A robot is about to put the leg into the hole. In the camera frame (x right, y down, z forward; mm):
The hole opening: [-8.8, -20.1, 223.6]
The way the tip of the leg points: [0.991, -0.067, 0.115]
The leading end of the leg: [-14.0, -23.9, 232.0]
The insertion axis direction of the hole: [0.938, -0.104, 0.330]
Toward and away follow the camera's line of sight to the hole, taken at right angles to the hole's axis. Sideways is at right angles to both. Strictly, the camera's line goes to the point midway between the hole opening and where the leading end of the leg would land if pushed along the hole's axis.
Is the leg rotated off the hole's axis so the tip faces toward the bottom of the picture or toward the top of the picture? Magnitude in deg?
down, 1.1°
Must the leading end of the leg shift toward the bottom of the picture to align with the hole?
yes
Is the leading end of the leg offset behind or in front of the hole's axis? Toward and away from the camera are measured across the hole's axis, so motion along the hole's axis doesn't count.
behind
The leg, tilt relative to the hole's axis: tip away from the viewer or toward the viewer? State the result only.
toward
